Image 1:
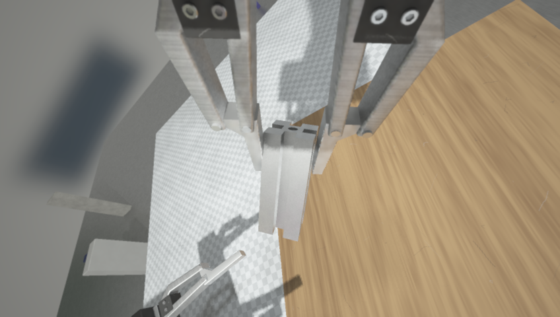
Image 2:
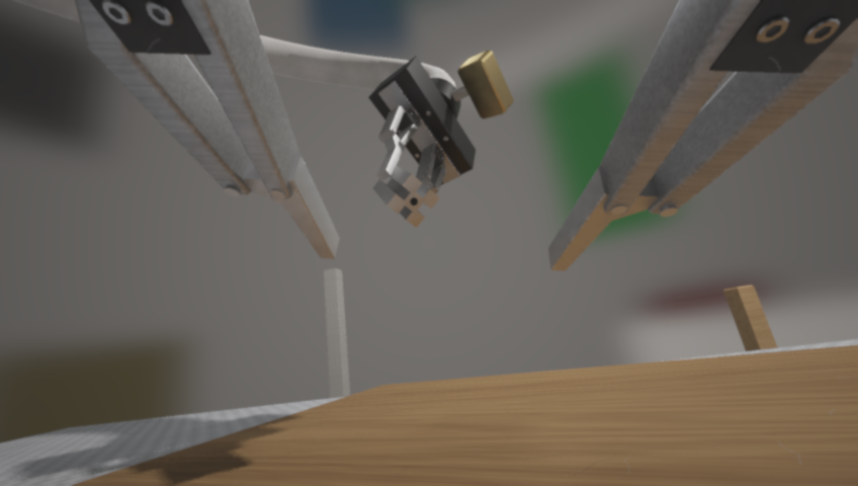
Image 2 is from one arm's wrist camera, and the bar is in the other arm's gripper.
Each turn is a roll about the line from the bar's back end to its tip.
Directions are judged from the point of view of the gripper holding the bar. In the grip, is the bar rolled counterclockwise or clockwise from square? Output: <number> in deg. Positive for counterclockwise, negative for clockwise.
-11
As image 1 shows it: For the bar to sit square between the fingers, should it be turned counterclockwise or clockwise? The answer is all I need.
Counterclockwise
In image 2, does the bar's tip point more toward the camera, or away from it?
Toward
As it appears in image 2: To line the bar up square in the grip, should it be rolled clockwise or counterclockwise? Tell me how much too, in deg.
Clockwise, 11 degrees
